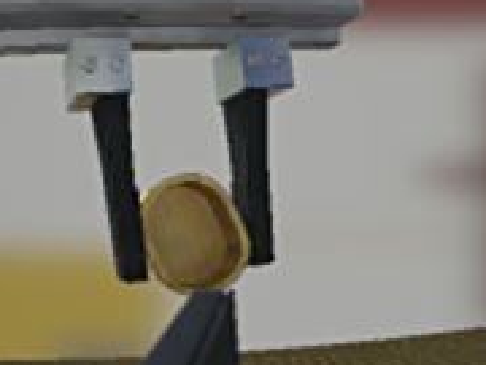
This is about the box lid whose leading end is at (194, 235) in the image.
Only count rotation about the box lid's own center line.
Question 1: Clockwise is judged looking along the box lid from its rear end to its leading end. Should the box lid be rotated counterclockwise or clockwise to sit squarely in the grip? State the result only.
counterclockwise

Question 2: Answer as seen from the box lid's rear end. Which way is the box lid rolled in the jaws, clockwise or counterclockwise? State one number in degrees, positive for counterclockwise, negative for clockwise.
-19

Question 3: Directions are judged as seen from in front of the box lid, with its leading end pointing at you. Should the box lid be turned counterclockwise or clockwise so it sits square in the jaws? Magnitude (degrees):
clockwise, 19°

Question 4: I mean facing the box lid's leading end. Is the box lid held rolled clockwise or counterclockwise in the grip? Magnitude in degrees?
counterclockwise, 19°
